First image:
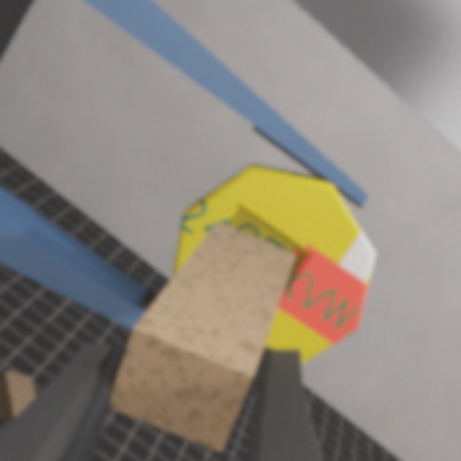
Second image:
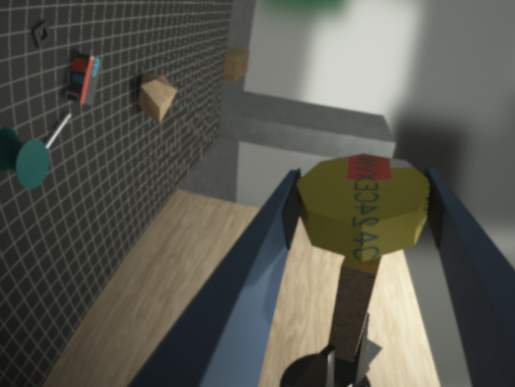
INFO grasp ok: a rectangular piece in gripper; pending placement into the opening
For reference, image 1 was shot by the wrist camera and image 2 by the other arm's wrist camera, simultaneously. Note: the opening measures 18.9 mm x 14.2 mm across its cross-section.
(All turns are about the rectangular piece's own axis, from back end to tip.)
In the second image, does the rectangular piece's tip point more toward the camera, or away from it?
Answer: toward
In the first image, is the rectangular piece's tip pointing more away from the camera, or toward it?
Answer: away
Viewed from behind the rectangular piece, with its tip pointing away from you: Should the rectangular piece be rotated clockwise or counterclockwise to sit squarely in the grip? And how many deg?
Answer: counterclockwise, 21°
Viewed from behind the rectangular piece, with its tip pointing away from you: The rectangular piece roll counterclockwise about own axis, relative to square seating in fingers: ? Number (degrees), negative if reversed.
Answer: -21
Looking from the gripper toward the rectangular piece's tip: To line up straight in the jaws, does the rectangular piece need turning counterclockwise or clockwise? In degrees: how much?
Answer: counterclockwise, 21°
